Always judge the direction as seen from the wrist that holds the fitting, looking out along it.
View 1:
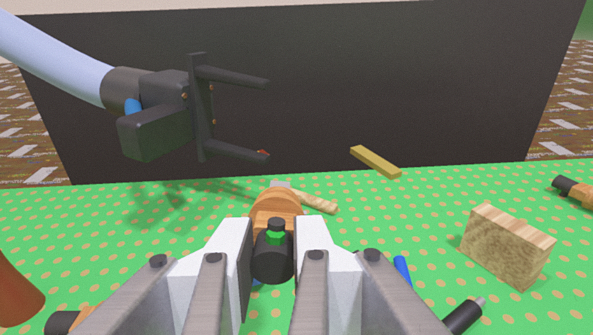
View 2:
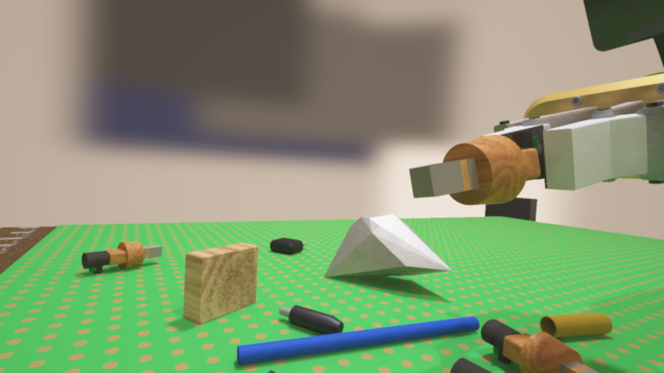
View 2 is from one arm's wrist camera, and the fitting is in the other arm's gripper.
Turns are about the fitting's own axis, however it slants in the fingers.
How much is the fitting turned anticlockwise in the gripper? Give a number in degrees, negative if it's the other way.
-7.4
